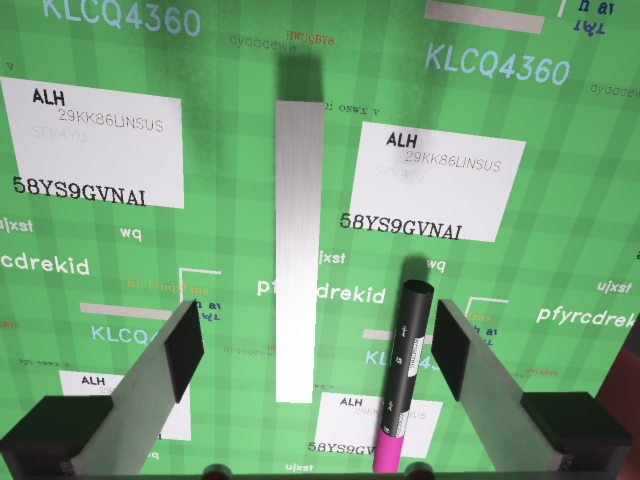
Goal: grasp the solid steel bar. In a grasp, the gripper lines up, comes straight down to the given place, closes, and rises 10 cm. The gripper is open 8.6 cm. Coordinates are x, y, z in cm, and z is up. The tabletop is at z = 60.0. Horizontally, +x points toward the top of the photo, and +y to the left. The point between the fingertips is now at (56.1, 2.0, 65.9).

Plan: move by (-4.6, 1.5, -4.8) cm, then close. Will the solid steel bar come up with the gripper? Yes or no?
Yes
